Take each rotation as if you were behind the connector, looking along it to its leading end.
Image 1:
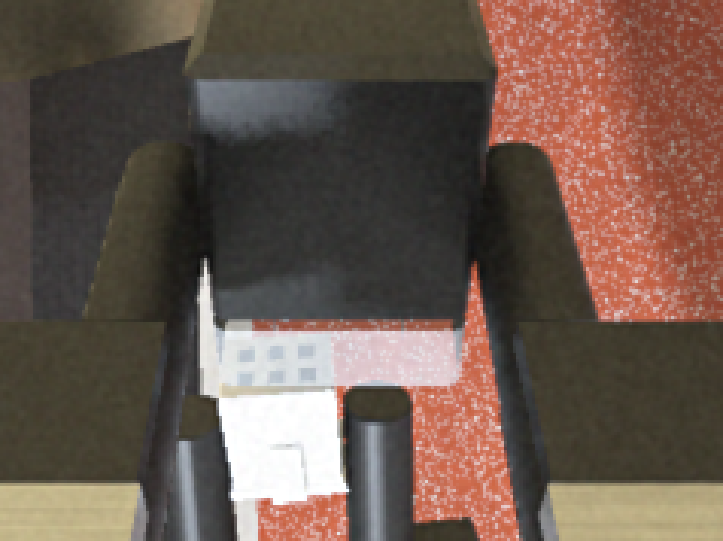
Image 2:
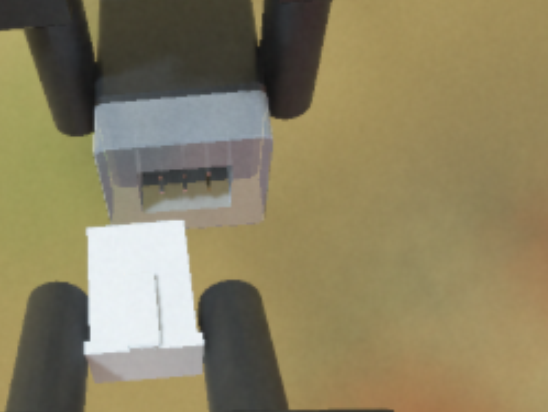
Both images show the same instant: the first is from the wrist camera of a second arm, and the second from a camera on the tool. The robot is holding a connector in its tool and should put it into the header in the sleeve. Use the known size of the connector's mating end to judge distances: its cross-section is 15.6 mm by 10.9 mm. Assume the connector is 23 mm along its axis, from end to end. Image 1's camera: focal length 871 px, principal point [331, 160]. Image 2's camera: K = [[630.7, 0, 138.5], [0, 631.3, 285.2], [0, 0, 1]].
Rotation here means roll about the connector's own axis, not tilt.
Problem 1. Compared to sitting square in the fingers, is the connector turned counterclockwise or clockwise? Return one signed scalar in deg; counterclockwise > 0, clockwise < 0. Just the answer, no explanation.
3
